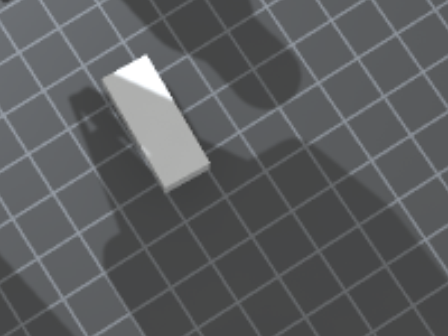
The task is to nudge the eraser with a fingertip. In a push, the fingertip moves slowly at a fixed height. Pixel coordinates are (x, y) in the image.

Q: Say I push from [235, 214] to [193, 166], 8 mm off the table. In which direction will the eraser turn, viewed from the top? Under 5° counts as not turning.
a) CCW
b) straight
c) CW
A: b
